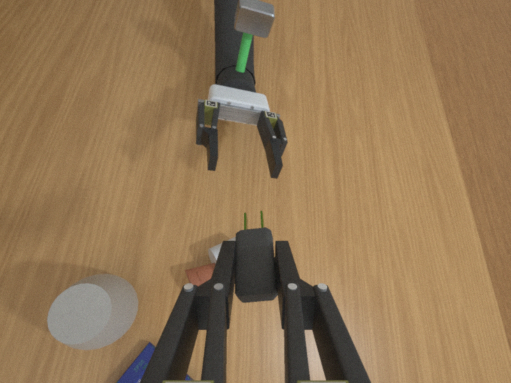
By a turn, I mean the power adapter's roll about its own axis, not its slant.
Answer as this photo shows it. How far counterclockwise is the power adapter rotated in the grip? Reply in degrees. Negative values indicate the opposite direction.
9
